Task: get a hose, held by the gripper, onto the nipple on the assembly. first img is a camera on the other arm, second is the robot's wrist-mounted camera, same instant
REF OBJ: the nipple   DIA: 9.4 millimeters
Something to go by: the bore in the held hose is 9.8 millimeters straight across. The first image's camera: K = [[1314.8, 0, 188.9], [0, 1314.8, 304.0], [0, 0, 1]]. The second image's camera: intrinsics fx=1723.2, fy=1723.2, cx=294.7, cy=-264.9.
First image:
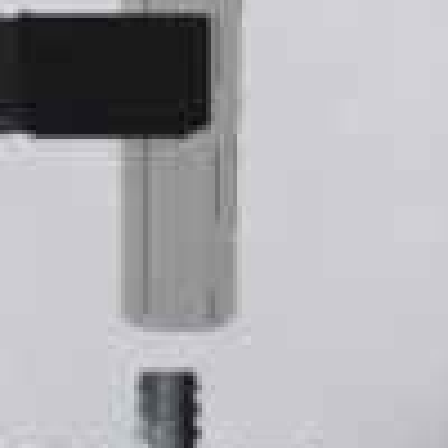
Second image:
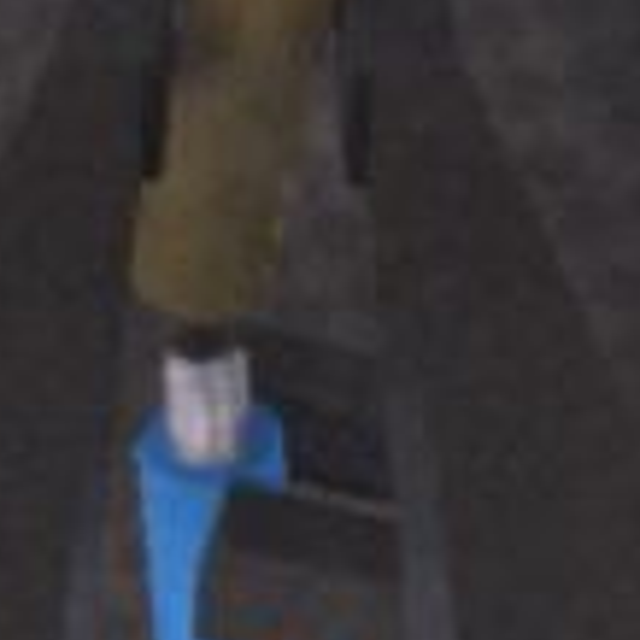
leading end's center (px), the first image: (178, 317)
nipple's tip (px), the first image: (167, 369)
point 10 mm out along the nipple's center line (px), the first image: (166, 296)
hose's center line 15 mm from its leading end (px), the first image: (179, 209)
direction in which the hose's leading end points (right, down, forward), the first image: [-0.01, 0.97, 0.26]
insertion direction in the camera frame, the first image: [0.01, 1.00, 0.00]
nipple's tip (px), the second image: (202, 342)
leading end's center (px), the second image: (196, 277)
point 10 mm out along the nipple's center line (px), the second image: (196, 263)
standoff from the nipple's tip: 7.1 mm
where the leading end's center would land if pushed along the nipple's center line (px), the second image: (201, 332)
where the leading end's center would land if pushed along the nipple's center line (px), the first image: (179, 369)
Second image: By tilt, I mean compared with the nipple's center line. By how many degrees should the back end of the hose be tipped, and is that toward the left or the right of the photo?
15°, toward the left.
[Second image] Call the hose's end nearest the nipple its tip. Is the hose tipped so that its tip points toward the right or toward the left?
Its tip points toward the left.
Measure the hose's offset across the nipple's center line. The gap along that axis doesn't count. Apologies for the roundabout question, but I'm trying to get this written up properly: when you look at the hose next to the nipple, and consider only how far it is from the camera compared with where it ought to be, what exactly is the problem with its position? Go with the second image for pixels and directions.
It's too far from the camera
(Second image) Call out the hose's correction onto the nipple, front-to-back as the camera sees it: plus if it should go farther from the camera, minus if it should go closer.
-1.7 mm
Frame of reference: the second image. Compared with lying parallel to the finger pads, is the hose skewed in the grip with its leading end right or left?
left
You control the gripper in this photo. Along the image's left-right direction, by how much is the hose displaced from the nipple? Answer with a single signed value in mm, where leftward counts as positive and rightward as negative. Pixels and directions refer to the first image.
-1.6 mm
